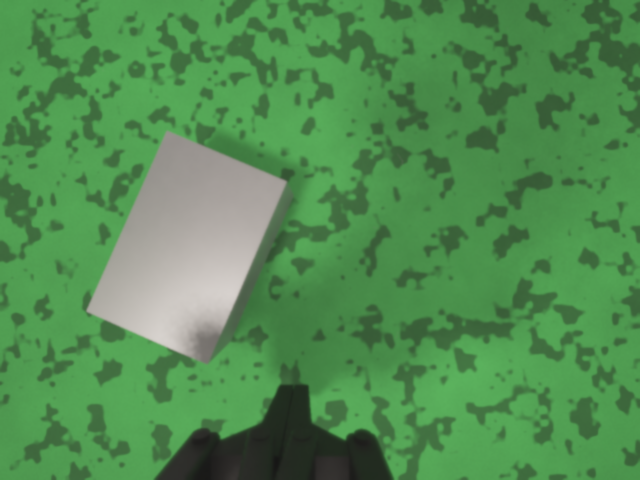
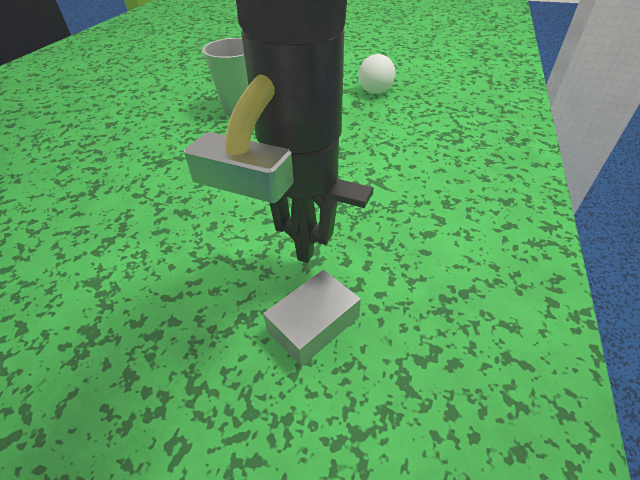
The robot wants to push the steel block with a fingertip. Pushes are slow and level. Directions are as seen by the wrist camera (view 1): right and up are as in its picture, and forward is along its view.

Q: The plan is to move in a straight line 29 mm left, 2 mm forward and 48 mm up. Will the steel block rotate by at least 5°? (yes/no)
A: yes

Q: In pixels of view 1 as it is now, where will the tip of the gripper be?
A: [215, 267]
